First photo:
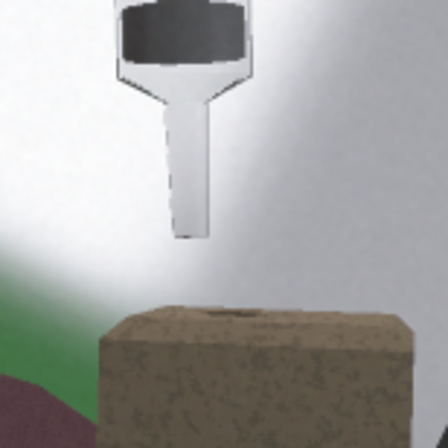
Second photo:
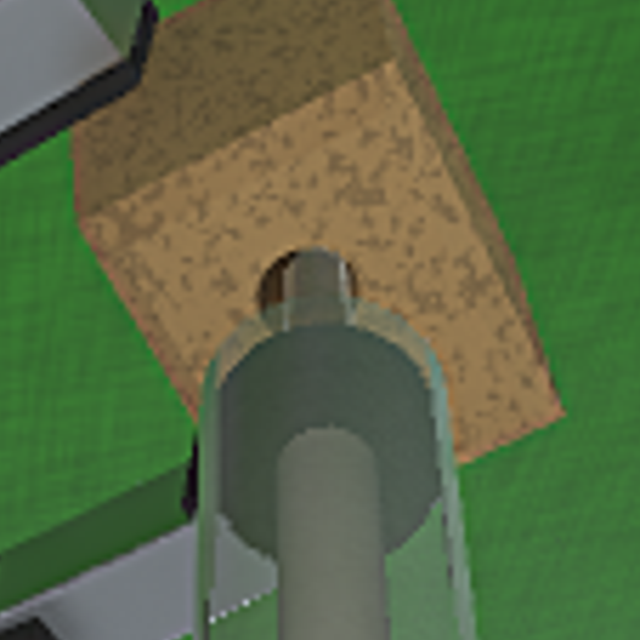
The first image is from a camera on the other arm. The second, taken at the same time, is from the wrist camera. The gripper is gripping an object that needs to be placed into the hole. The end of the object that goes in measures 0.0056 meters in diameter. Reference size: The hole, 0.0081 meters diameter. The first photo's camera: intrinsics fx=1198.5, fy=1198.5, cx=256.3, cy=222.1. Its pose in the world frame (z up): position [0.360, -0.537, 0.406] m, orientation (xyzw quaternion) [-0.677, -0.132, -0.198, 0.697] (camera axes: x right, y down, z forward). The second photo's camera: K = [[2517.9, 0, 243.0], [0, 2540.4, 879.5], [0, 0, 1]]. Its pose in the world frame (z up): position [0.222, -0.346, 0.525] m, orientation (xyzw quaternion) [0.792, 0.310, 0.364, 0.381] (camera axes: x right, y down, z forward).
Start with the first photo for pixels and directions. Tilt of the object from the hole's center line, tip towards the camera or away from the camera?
Away
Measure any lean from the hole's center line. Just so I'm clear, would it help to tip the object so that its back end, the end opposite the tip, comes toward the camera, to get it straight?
No
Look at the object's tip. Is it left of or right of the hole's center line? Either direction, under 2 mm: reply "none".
Left
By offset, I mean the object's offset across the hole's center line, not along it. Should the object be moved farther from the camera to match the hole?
No
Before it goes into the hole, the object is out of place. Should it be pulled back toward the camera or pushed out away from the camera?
Pulled back
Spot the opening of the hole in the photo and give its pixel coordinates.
[234, 313]
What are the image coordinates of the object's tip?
[190, 236]
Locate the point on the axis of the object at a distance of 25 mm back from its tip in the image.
[183, 33]
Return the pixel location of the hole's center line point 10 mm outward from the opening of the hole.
[236, 231]
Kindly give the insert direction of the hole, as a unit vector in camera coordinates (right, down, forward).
[-0.03, 1.00, -0.01]
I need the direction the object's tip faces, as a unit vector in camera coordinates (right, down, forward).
[0.03, 1.00, 0.04]
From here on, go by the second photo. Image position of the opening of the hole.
[308, 296]
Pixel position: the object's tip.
[316, 274]
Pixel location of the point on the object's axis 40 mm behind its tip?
[331, 575]
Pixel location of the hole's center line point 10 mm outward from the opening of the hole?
[320, 361]
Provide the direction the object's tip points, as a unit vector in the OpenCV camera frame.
[0.00, -0.64, 0.77]
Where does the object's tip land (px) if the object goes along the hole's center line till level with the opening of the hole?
[305, 217]
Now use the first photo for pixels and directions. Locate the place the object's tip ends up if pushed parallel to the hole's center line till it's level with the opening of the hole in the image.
[188, 310]
